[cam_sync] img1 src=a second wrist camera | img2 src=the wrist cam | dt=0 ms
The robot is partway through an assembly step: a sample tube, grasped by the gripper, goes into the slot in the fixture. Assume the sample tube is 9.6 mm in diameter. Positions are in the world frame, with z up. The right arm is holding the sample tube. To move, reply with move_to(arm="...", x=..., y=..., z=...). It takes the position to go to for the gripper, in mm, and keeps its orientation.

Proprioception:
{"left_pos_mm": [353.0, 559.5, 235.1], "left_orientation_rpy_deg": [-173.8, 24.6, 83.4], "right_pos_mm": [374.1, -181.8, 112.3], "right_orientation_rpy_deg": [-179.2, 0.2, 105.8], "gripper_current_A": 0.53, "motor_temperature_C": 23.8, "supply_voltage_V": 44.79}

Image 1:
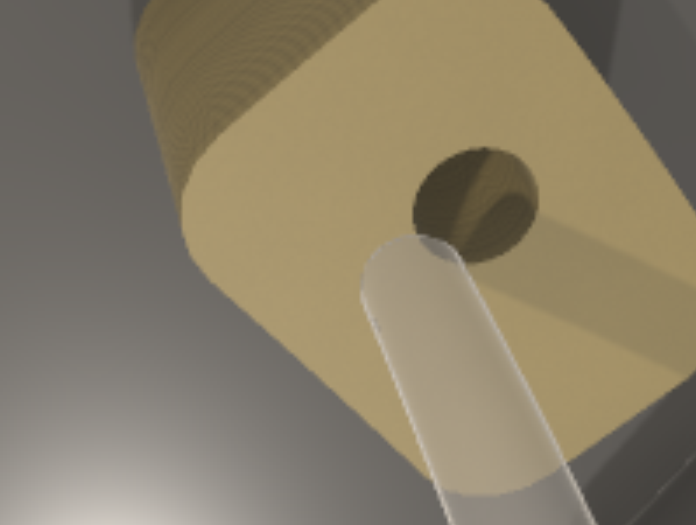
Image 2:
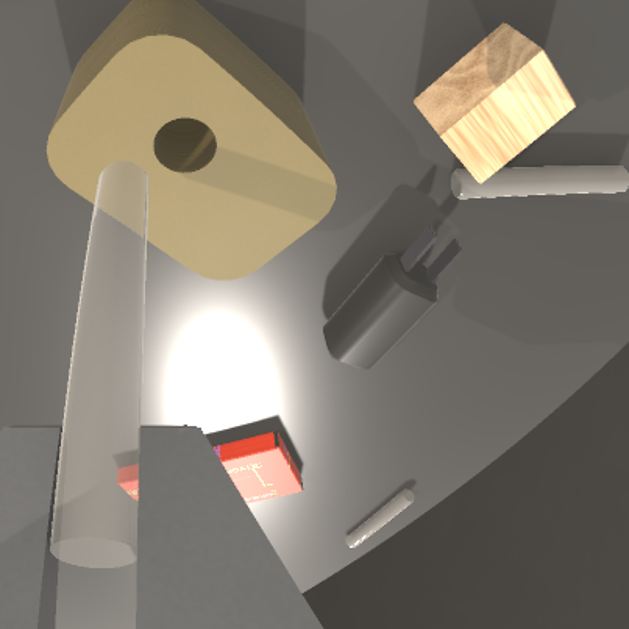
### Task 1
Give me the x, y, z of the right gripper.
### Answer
[374.1, -181.8, 112.3]
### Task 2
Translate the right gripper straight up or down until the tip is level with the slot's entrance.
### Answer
move_to(arm="right", x=374.1, y=-181.8, z=96.8)
